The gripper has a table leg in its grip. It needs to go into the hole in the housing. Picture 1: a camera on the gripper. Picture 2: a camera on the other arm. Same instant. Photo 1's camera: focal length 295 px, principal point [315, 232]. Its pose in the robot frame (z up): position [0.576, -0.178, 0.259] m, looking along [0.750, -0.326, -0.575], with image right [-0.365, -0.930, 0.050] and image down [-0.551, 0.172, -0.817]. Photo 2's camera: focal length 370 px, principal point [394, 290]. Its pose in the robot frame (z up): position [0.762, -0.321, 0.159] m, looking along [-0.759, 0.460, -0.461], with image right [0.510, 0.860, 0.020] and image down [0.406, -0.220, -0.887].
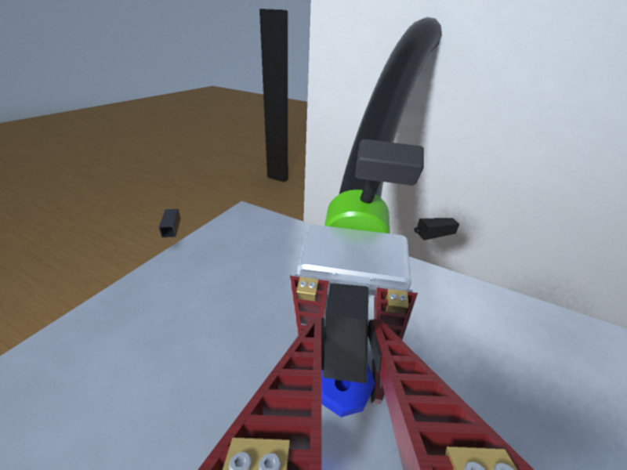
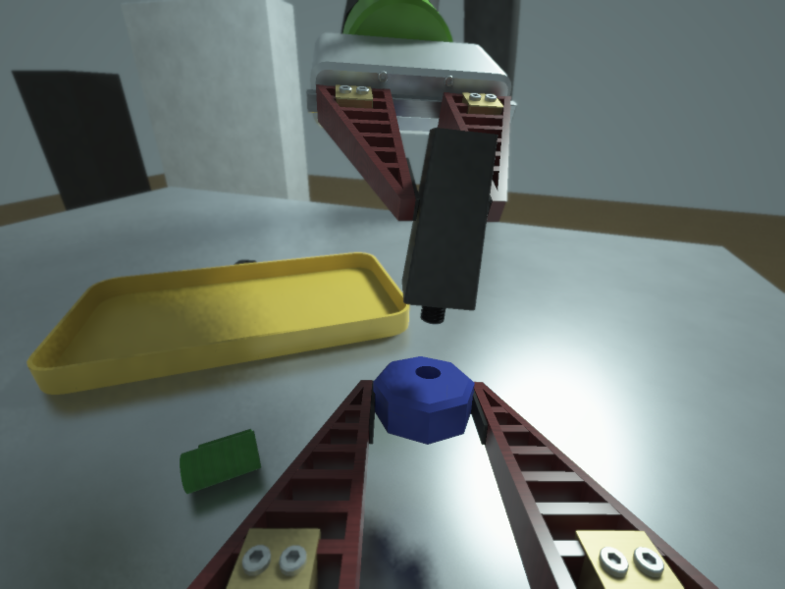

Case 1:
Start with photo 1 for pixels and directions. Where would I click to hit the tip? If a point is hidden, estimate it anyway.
[345, 367]
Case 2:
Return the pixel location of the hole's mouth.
[342, 383]
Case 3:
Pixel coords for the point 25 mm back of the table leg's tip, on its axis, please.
[346, 347]
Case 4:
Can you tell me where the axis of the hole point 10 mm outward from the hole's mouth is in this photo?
[343, 377]
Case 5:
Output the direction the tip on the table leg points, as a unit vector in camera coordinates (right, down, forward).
[0.05, 0.76, 0.64]
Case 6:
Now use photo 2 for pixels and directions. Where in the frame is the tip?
[431, 319]
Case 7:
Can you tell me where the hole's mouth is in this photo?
[427, 372]
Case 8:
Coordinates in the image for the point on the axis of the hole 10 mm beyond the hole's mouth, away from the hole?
[429, 350]
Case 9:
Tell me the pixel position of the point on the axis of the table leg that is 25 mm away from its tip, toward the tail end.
[441, 259]
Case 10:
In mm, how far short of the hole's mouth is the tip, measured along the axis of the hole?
24.8 mm
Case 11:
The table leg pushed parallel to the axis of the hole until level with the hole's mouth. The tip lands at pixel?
[428, 374]
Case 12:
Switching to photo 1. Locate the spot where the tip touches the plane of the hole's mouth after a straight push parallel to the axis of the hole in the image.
[342, 380]
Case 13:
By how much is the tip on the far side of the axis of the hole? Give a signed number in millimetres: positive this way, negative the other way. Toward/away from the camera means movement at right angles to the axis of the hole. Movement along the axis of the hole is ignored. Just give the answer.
1.4
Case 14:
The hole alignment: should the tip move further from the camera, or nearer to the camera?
Nearer
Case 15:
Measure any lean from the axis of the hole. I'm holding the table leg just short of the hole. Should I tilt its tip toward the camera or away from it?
Away from the camera.
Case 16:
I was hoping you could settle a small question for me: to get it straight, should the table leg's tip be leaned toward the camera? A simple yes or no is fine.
No
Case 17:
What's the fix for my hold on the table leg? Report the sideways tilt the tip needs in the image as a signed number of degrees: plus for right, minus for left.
-5°
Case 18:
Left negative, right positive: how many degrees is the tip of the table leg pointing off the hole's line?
5°
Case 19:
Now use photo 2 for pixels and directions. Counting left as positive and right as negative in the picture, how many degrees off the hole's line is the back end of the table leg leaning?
-5°
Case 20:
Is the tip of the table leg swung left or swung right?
It's swung left.
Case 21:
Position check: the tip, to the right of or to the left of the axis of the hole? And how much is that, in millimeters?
0.3 mm right
